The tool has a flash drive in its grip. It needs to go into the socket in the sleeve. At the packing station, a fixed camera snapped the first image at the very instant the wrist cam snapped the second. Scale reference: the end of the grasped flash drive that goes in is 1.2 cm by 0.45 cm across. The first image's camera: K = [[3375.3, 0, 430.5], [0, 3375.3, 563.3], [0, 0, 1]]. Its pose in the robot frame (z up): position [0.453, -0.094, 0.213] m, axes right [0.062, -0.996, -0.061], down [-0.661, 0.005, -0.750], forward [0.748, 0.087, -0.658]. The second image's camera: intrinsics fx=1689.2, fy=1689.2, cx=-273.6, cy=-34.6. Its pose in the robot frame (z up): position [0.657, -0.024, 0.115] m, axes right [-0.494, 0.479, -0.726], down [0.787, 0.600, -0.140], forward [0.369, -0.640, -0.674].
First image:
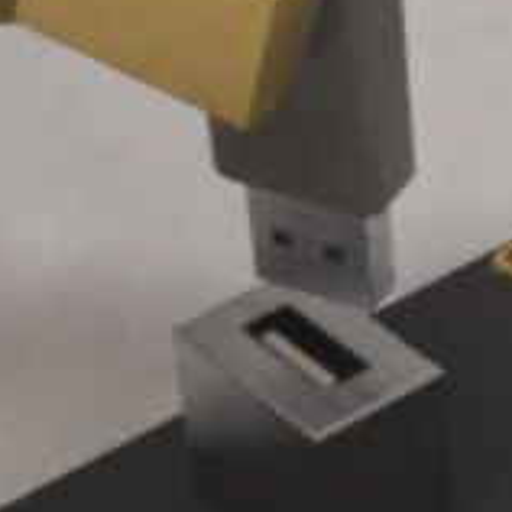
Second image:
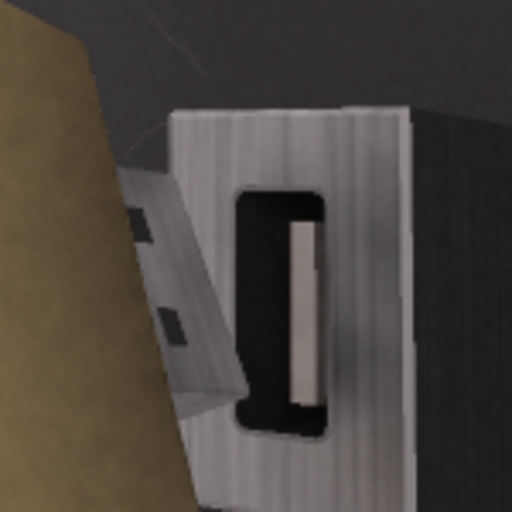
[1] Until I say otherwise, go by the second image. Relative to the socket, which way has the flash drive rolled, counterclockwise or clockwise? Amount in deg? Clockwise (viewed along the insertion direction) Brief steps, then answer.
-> Across its tip, its midline runs from [141, 189] to [215, 409]
Matched to the socket, that would run from [180, 181] to [174, 413]
So it's rolled about 23° counterclockwise
Answer: 23° counterclockwise

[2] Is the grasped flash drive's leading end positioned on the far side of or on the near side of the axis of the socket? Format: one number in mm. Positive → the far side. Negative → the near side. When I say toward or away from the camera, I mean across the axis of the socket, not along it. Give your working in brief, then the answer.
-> The second image: tip at [177, 296], socket at [280, 311]
The first image: tip at [325, 282], socket at [305, 347]
Let g be the gap along the axis, d the offset away from the second image's camera, and s the offset downward in the second image
s ≈ -0.7 mm
In the second image it looks 5.1 mm out along the axis: 0.48 g + 0.88 d + 0.01 s = 5.1
In the first image it looks 5.5 mm out along the axis: 0.8 g + 0.36 d + 0.49 s = 5.5
Solving: g = 6.2 mm, d = 2.4 mm
Answer: 2.4

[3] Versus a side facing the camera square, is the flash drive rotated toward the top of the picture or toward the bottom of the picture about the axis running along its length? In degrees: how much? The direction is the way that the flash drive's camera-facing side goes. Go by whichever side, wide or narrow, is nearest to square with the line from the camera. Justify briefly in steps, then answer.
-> Across its tip, its midline runs from [141, 189] to [215, 409]
Square to the camera, that would run from [182, 181] to [172, 413]
So it's rolled about 24° toward the top of the picture
Answer: 24° up

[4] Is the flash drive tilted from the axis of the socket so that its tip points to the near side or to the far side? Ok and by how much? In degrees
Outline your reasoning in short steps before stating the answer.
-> Tip at [177, 296]
10 mm back along its center line: [69, 286]
If it were straight, that would be at [64, 294]
The difference has a component of 4.9 px to the near side
At about 17.2 px/mm, that's 4.9 / 17.2 = 0.3 mm
Its back end leans asin(0.3 / 10) = 2° that way, so its tip points to the far side
Answer: 2° to the far side
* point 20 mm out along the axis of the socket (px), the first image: [285, 161]
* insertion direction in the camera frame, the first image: [0.06, 0.75, 0.66]
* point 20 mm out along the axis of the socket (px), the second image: [59, 310]
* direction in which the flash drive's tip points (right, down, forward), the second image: [0.71, 0.18, 0.69]
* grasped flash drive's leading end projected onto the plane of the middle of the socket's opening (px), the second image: [239, 296]
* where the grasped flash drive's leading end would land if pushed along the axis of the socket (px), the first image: [331, 338]
